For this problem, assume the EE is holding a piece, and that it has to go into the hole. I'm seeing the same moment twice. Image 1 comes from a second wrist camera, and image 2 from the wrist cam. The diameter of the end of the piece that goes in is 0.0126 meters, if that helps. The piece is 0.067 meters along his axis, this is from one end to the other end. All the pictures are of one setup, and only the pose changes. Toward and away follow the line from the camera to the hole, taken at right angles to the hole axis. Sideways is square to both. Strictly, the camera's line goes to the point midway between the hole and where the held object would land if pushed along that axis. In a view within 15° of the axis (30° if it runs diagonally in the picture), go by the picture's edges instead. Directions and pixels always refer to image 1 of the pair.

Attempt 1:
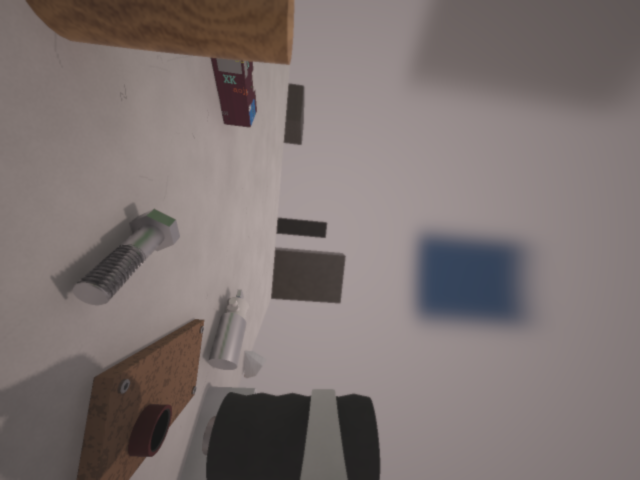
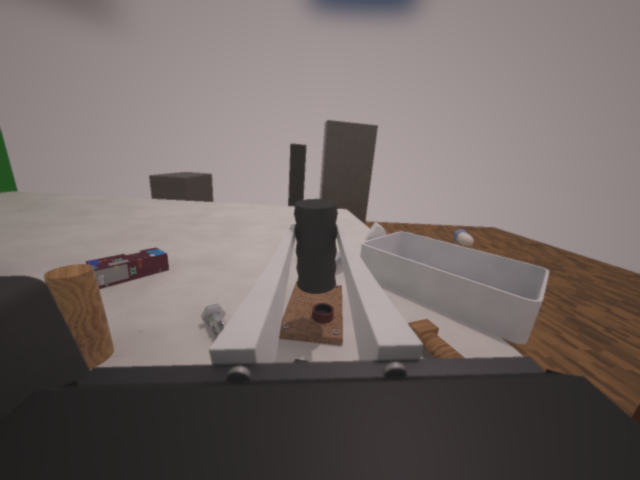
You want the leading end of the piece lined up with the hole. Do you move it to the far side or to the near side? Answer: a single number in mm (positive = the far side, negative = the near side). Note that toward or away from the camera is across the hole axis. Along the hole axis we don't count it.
13.8
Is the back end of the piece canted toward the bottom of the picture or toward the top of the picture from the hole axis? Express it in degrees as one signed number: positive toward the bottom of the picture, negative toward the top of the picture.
-0.3
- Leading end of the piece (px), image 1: [209, 434]

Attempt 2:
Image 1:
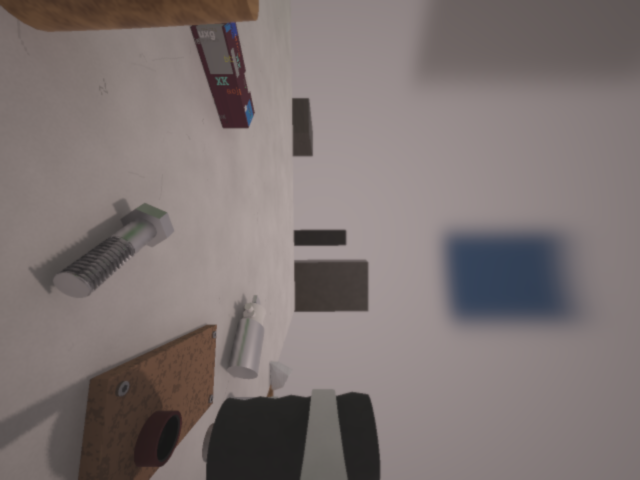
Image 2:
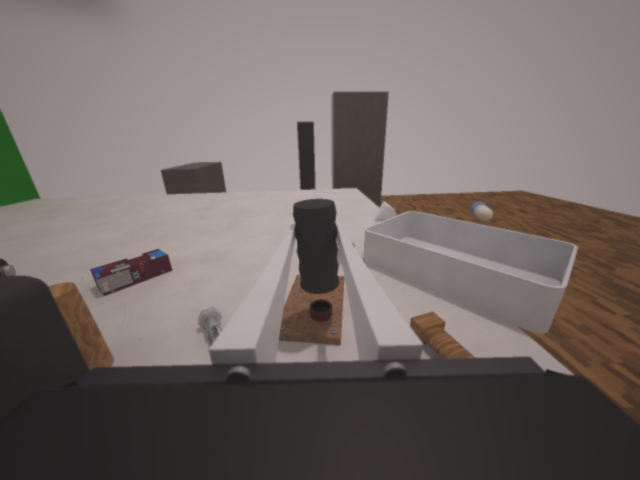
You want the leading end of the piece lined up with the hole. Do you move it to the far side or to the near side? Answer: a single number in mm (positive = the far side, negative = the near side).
2.3
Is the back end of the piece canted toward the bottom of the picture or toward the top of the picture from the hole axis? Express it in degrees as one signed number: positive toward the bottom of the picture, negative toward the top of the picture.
-1.9
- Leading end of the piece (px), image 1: [209, 441]

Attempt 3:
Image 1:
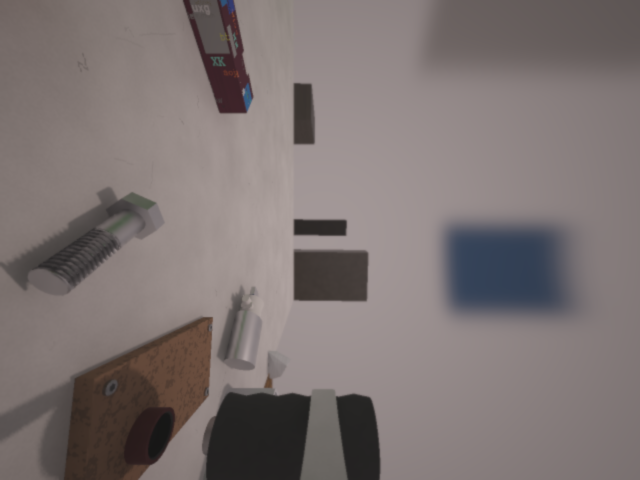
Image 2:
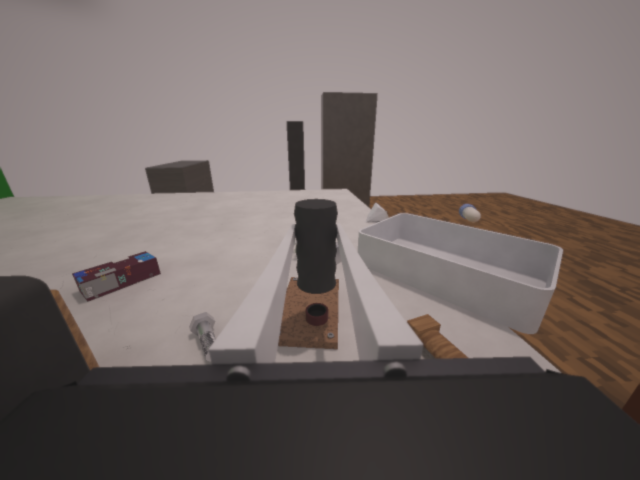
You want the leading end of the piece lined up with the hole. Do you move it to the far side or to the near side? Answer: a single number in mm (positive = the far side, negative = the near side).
0.0
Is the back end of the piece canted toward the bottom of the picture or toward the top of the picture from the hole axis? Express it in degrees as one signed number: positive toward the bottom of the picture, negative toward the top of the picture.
0.0
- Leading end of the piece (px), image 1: [209, 434]

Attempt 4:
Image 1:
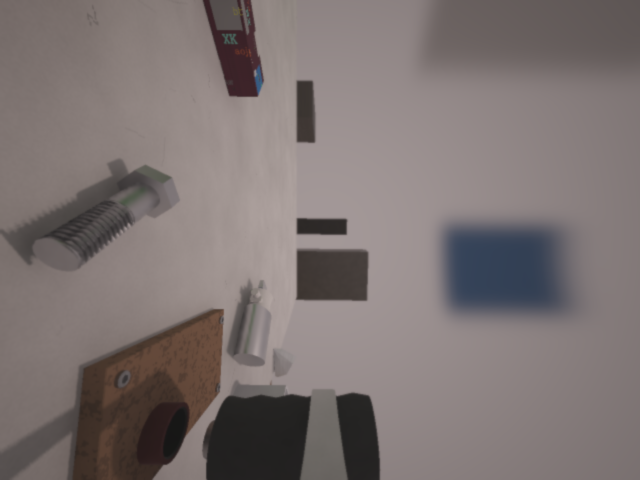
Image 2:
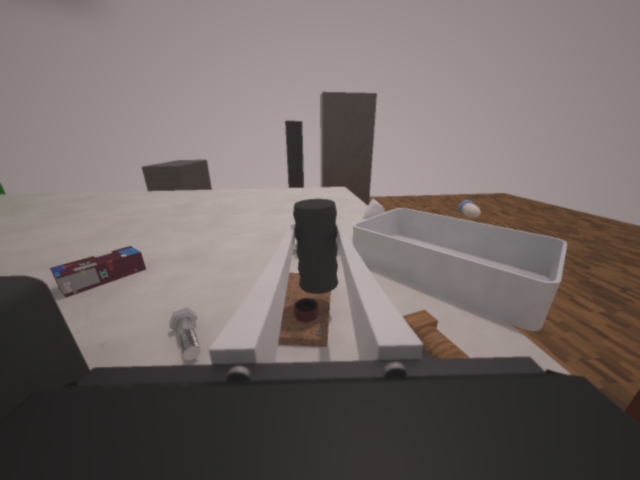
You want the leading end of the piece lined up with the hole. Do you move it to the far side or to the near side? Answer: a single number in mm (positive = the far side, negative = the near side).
-13.0
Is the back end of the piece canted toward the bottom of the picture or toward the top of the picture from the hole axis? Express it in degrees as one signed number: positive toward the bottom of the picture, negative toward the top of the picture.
-1.4
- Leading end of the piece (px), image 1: [209, 438]

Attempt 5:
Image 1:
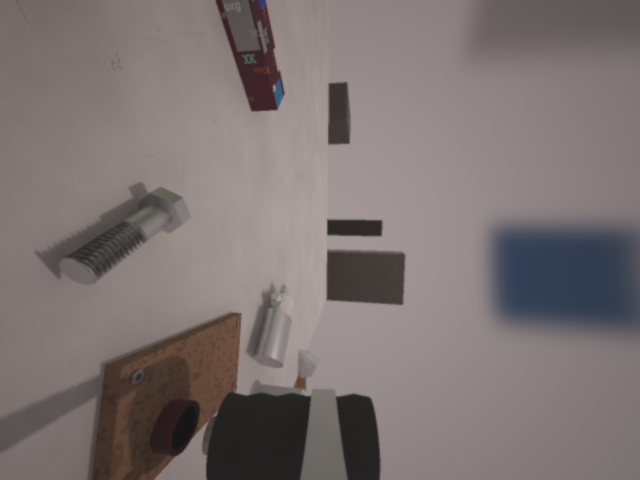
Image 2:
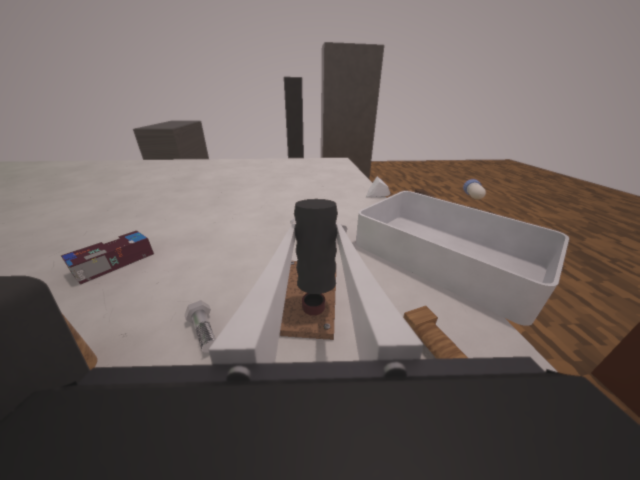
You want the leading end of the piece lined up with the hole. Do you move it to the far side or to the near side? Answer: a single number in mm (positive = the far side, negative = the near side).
-2.0
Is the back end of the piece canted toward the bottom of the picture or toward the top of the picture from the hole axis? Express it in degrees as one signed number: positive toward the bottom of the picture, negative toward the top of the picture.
-5.9
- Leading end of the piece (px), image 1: [209, 434]

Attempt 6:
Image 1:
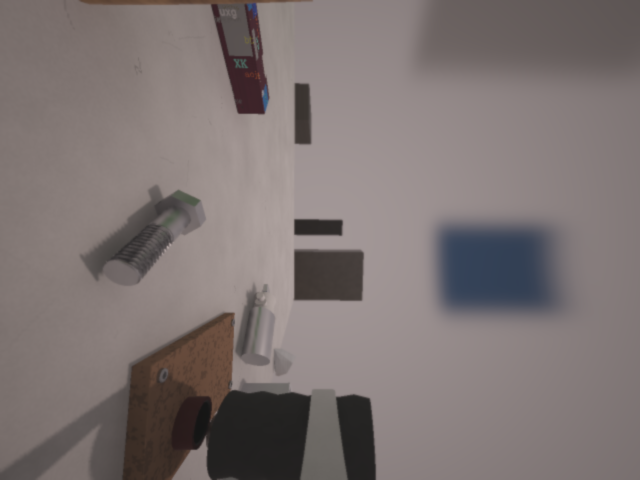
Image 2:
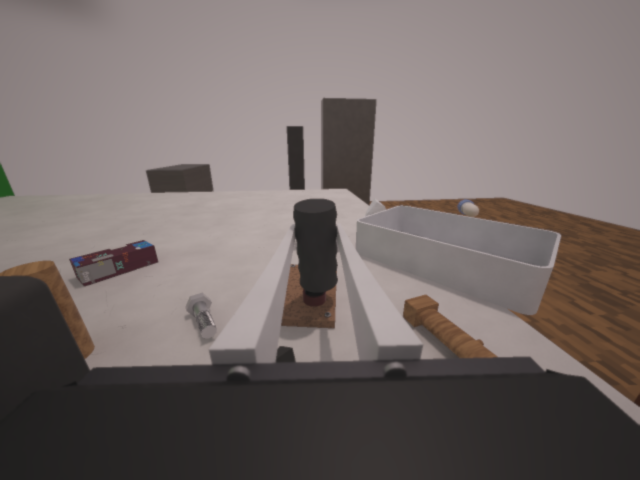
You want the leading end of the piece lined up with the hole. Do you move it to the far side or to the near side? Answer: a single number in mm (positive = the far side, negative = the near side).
-2.4
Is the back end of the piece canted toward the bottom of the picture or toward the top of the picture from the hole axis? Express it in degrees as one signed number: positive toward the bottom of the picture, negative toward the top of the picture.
2.6
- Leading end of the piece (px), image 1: [213, 430]
